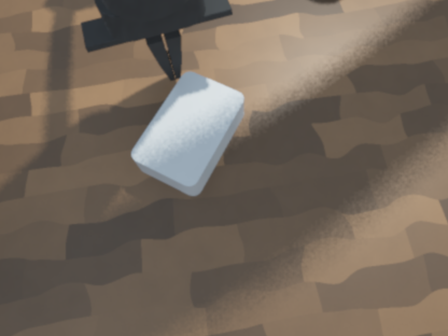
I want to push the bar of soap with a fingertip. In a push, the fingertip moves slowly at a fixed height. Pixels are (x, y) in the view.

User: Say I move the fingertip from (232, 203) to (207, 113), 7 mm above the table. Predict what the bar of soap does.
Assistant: It slides, and turns counterclockwise by about 25° (seen from above).
